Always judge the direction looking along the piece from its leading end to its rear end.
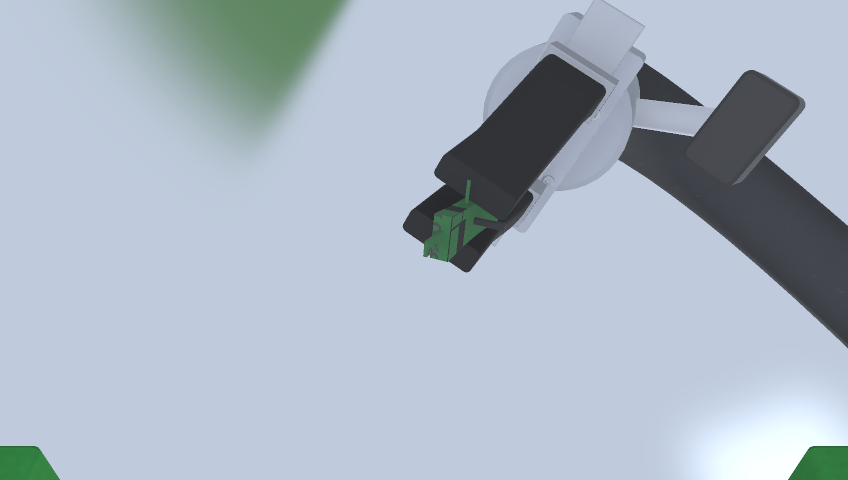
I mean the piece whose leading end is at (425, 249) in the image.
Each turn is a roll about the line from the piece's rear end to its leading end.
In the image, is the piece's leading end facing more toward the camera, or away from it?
toward
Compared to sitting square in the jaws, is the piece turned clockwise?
no
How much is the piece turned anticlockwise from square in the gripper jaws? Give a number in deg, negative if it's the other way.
24.8
